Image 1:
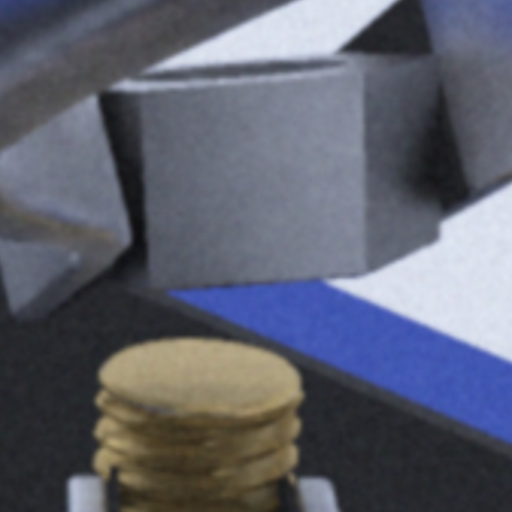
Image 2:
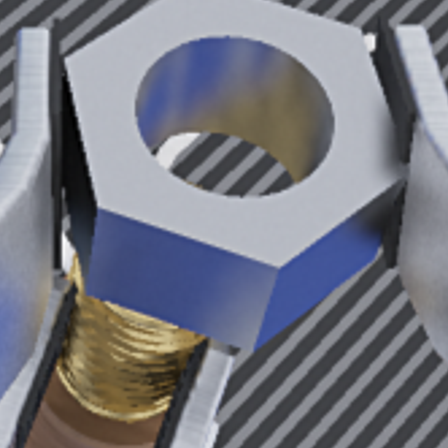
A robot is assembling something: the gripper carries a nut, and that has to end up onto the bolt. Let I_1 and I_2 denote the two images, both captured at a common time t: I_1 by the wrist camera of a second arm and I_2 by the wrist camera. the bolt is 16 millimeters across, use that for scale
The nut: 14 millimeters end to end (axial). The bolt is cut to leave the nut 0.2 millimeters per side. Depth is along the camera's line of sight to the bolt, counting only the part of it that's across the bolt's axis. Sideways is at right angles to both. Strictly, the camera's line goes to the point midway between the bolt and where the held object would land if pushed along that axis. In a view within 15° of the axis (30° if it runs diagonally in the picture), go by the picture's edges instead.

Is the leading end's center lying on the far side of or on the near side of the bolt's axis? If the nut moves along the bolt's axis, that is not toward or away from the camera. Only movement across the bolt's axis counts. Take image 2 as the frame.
far side
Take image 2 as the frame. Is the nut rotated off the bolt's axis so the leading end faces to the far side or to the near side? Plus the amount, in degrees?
8° to the near side
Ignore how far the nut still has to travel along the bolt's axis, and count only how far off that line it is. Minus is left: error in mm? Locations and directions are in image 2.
2.8 mm
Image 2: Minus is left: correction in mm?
-2.8 mm
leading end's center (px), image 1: [241, 257]
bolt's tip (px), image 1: [200, 370]
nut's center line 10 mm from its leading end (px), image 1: [236, 121]
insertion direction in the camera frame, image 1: [0.00, 0.89, 0.46]
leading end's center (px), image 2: [212, 207]
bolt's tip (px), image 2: [162, 248]
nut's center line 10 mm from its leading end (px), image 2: [228, 140]
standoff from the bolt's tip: 8.5 mm
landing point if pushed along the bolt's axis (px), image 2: [196, 245]
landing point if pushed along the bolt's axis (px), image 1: [235, 364]
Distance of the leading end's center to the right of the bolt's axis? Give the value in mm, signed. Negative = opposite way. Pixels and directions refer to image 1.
2.6
